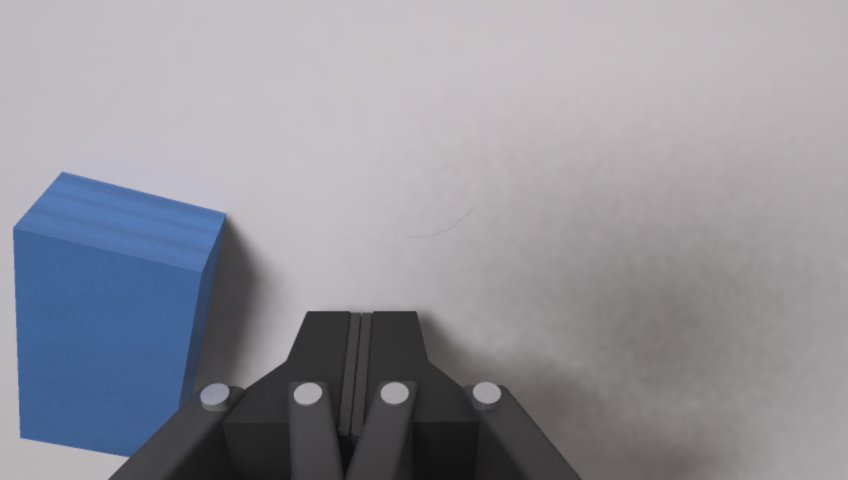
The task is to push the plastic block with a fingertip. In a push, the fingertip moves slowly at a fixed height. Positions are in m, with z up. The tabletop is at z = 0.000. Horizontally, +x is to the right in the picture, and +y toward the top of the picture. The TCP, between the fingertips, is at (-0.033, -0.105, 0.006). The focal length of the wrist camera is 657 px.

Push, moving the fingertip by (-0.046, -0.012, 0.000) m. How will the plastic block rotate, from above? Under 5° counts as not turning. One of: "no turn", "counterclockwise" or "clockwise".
clockwise

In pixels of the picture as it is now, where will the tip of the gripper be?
(154, 393)

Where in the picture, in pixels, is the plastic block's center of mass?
(119, 329)

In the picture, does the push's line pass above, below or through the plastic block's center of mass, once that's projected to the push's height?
Below it

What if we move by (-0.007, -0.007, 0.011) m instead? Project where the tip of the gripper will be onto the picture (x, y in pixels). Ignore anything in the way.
(326, 417)

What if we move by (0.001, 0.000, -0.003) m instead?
(369, 340)
